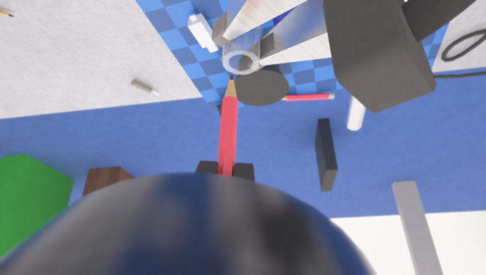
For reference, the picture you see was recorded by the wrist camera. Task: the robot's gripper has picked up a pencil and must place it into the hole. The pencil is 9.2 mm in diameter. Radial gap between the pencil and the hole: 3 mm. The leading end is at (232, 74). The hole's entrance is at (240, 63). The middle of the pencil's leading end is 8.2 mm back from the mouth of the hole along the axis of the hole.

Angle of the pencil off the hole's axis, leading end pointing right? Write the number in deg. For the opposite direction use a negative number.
-0.1

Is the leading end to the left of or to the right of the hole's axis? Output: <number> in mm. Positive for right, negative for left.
-5.0

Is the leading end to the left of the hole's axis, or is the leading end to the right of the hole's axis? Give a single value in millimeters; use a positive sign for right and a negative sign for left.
-5.0

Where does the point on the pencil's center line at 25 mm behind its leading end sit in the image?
(229, 110)

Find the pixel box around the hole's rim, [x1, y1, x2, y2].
[228, 55, 252, 71]

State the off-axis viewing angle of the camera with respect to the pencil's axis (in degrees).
52.9

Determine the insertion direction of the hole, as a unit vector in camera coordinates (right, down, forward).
[0.03, -0.91, 0.42]

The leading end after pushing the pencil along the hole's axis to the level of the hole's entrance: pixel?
(232, 64)

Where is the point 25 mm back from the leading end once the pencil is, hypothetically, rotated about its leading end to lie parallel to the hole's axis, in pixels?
(229, 110)
